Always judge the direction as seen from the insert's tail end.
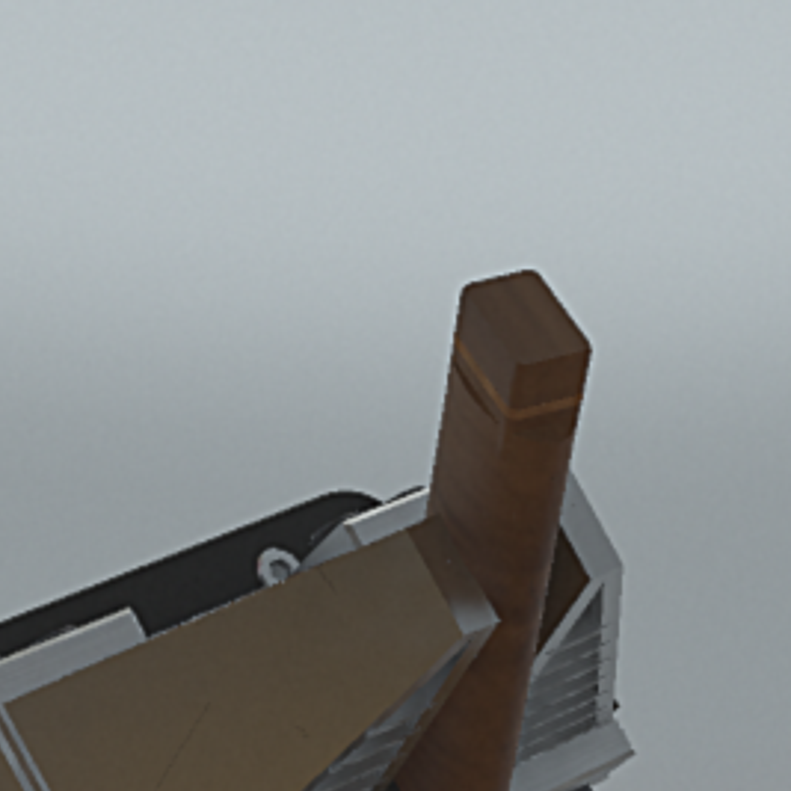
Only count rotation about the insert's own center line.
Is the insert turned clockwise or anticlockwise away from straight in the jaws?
Anticlockwise
